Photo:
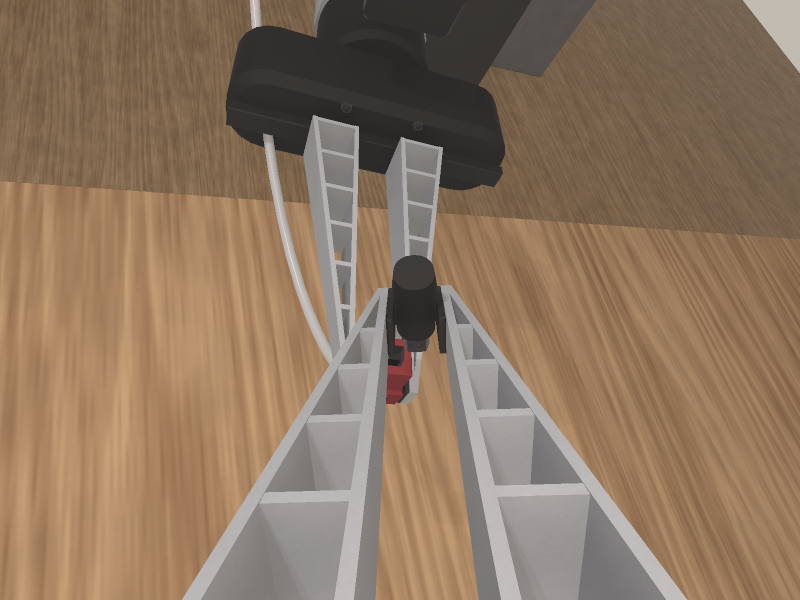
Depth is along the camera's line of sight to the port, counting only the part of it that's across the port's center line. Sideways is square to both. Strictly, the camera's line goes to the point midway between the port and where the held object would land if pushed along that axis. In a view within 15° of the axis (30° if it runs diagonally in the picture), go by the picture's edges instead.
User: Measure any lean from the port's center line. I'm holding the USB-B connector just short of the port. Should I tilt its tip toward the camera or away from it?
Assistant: Toward the camera.
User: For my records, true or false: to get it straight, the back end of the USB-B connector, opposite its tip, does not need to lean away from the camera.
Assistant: False
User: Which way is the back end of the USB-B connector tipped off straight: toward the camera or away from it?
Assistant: The back end is tipped toward the camera.
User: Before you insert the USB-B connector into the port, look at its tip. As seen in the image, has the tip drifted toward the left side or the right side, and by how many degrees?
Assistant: The right side, 15.7 degrees
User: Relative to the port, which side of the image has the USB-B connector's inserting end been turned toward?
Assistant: Right
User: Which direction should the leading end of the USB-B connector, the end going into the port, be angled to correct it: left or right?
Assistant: left
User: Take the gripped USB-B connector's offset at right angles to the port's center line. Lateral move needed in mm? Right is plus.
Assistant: -3 mm
